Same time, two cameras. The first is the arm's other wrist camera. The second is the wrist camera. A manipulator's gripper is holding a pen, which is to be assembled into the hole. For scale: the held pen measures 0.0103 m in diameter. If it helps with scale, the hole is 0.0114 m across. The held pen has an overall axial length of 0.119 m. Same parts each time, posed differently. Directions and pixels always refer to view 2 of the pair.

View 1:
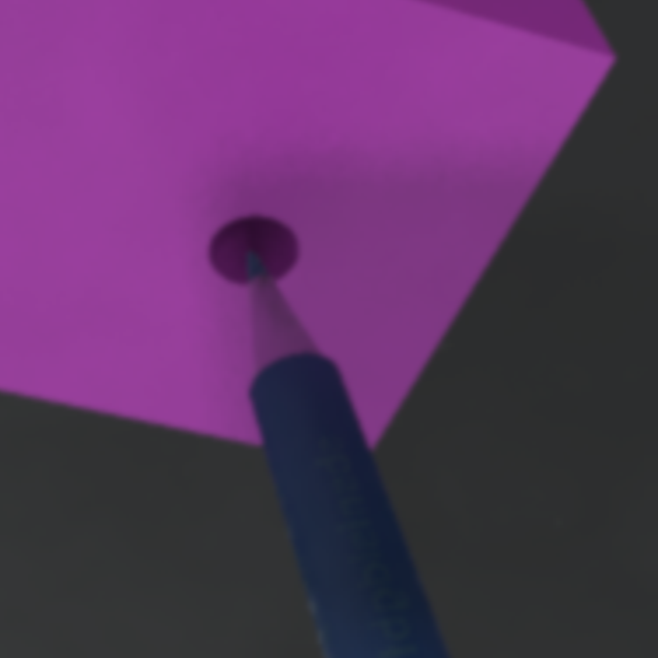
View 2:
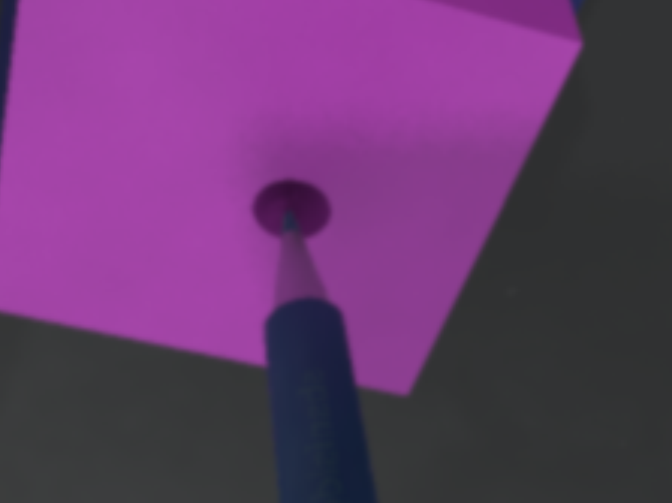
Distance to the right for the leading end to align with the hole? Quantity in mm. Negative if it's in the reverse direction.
0
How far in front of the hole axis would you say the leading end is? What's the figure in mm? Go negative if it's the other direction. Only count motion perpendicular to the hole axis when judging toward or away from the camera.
0
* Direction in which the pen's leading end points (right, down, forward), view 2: [-0.17, -0.59, 0.79]
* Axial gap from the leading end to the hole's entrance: 1 mm

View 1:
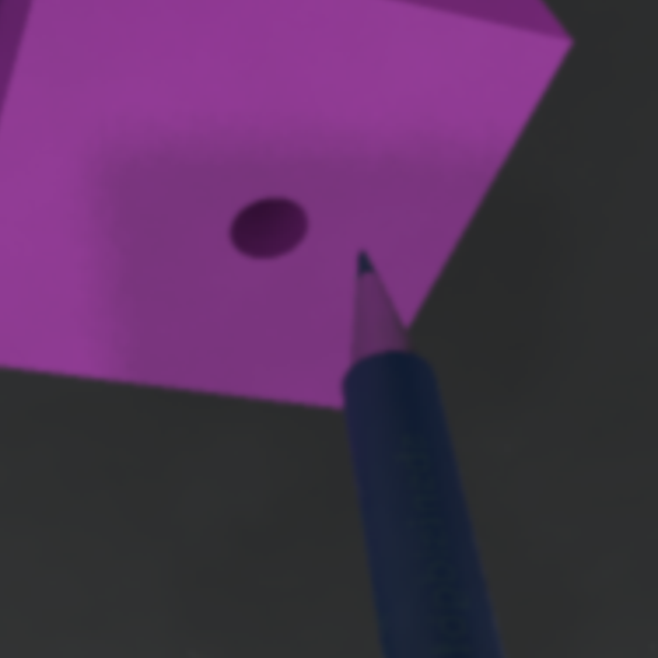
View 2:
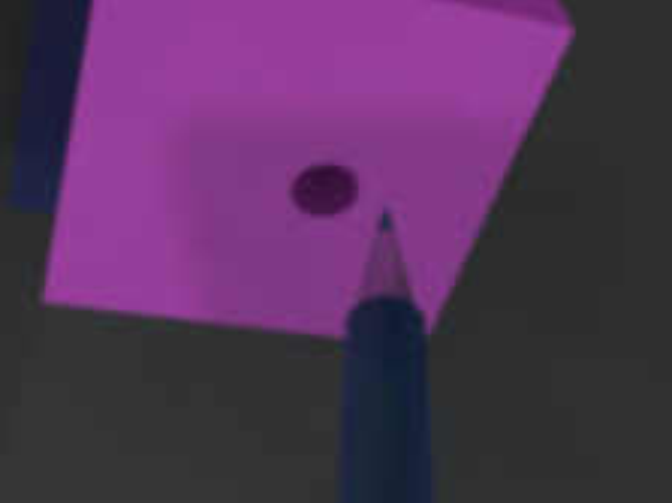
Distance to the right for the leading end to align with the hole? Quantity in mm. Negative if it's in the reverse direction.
-9
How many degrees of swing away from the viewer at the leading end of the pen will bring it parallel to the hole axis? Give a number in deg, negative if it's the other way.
-2
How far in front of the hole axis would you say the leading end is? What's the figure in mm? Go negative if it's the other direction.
10
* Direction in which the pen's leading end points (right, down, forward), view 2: [0.00, -0.59, 0.81]
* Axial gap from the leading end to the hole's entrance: 18 mm
